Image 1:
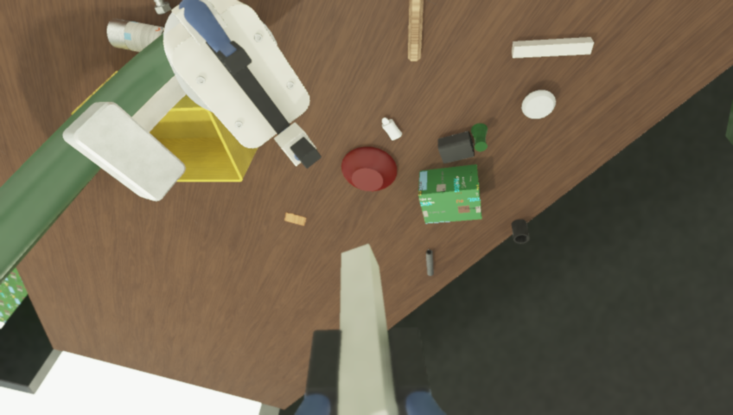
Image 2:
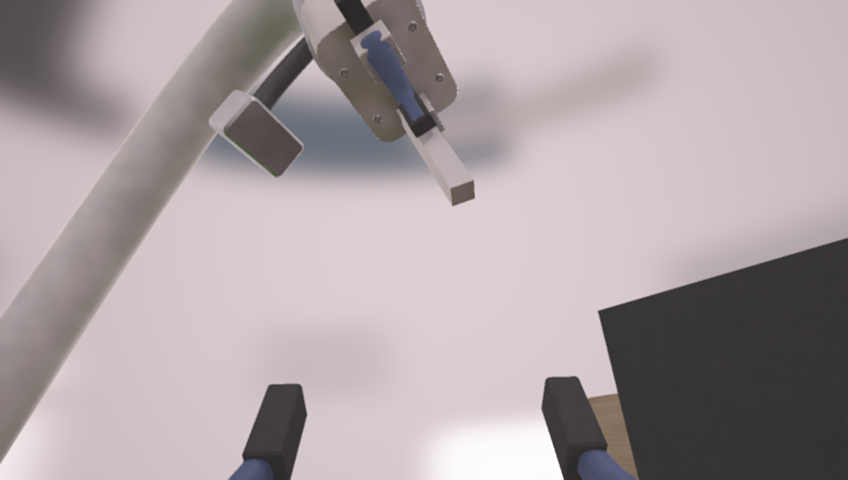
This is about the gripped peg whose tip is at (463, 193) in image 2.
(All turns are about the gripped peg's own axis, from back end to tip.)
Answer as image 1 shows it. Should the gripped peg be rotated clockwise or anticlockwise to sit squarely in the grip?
clockwise
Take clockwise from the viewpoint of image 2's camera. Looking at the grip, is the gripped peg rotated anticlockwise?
no
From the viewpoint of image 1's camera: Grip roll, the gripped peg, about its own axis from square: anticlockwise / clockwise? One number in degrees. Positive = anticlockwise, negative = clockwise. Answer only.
20
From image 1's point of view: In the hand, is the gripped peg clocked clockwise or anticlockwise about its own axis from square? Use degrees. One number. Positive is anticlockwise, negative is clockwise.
20
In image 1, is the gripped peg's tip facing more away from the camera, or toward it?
away
